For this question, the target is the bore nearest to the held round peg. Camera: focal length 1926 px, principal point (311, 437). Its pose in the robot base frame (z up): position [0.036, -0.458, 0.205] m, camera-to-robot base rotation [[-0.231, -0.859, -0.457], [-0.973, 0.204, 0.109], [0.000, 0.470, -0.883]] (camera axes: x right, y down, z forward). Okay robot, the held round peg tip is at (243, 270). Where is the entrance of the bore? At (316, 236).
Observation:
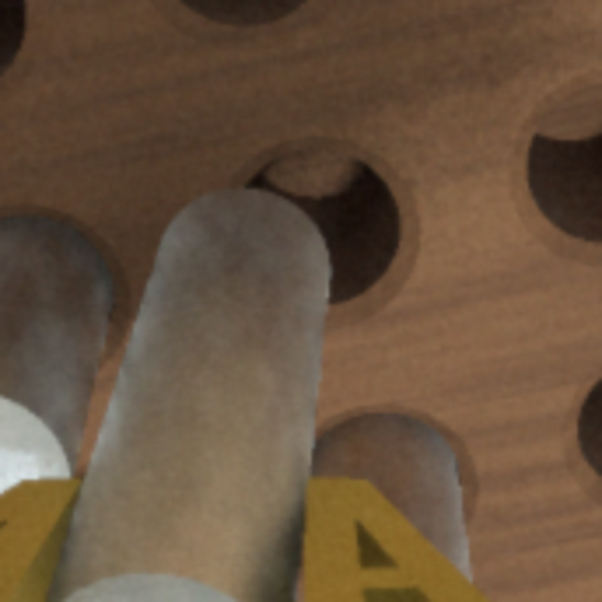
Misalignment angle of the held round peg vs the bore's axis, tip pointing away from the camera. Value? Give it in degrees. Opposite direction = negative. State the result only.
+0.9

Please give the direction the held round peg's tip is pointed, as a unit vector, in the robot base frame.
[-0.03, -0.04, -1.00]

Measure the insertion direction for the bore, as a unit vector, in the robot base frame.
[0.00, 0.00, -1.00]

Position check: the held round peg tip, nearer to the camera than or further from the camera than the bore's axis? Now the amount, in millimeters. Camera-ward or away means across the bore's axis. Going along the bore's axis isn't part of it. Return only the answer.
further, 0.3 mm

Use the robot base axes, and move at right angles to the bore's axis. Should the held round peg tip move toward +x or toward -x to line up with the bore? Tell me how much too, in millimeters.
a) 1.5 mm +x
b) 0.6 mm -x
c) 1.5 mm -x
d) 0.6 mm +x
c

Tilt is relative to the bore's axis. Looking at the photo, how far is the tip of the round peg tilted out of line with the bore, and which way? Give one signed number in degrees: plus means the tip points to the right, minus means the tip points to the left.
2.8°

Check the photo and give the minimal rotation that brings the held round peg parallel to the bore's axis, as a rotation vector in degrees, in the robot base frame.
[2, -2, 0]
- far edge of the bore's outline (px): (313, 313)
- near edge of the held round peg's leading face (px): (246, 188)
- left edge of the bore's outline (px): (231, 233)
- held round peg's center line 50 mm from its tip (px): (183, 555)
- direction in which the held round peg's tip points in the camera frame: [0.05, -0.45, 0.89]
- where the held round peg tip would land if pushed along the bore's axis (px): (246, 236)
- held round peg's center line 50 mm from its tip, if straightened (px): (220, 567)
